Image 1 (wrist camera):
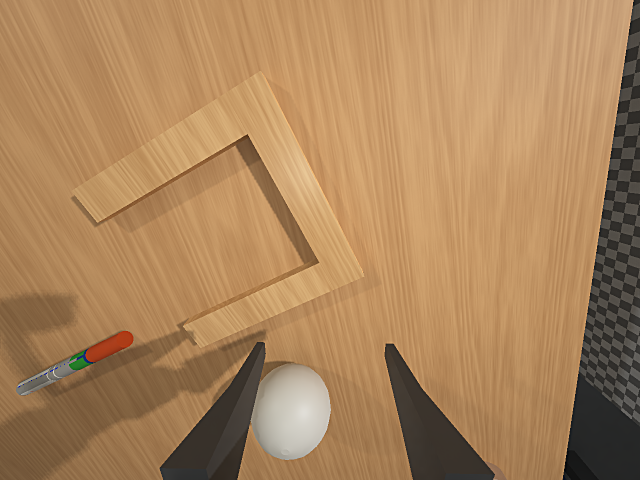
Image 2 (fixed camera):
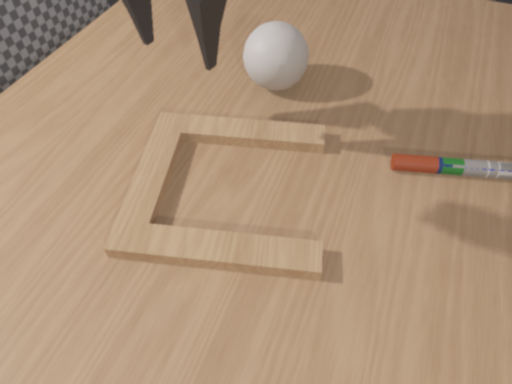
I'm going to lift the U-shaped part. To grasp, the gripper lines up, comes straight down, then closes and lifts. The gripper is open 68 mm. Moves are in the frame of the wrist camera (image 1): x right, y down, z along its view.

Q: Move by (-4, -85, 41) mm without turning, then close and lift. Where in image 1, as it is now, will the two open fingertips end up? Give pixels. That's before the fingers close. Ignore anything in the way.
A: (272, 208) and (364, 208)

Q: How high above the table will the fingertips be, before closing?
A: 21 mm

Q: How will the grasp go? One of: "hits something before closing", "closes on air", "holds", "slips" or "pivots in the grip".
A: closes on air
